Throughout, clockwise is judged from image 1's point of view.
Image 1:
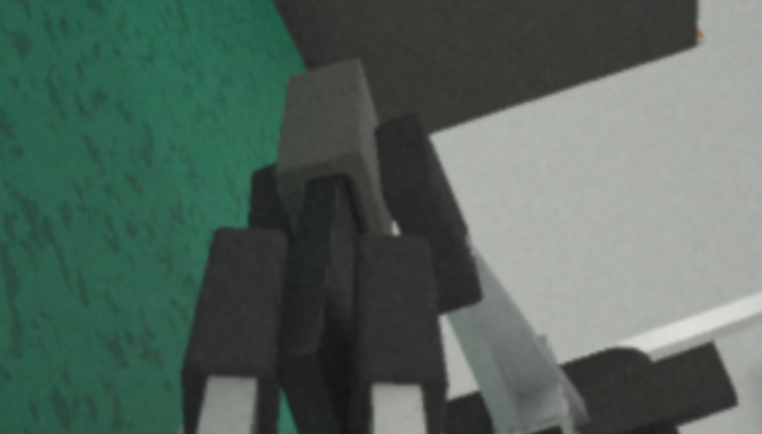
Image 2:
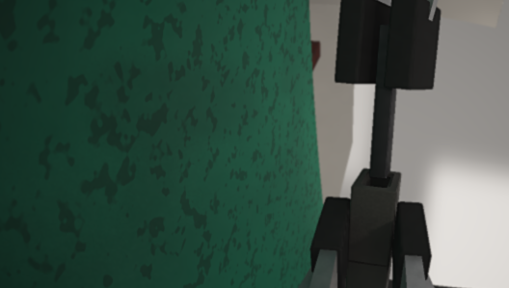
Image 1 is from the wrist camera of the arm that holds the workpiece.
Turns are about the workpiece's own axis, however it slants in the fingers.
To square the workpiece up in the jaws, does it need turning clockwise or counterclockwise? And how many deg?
clockwise, 17 degrees
